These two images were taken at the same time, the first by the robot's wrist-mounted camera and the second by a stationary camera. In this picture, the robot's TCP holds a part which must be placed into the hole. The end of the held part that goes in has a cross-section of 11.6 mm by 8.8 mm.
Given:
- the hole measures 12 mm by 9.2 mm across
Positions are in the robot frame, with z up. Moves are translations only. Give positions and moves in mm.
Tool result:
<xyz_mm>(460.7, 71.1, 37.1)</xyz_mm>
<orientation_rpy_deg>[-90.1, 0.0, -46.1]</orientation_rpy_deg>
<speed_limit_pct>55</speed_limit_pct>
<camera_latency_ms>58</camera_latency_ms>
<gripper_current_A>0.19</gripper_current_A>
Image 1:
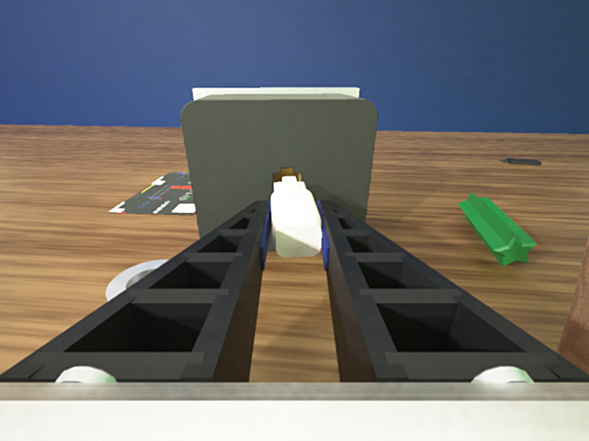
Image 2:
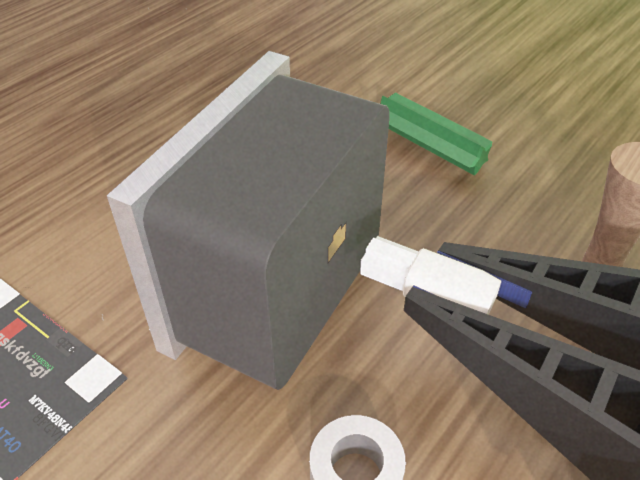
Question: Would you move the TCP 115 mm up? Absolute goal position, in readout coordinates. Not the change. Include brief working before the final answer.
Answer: Now at (460.7, 71.1, 37.1)
Move by (0.0, 0.0, 115.0)
x: 460.7 + 0.0 = 460.7
y: 71.1 + 0.0 = 71.1
z: 37.1 + 115.0 = 152.1
So: (460.7, 71.1, 152.1)
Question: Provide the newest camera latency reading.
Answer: 58 ms
